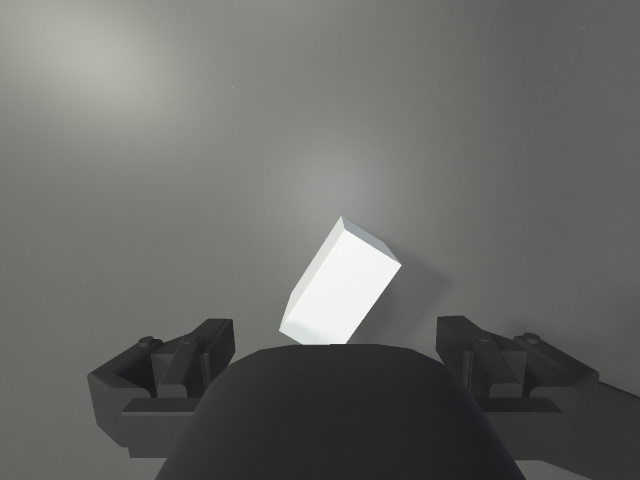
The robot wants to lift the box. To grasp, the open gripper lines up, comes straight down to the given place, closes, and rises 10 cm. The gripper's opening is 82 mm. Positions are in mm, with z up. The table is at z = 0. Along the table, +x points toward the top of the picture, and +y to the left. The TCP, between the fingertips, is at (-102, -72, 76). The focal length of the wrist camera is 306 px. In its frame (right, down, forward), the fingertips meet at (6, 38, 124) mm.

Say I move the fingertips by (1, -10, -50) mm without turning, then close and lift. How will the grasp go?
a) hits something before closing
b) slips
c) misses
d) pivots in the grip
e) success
e

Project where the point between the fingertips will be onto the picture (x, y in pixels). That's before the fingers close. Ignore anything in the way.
(350, 287)

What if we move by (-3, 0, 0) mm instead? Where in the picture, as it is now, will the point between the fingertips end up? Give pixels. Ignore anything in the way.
(333, 340)

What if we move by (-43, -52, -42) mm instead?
(424, 368)
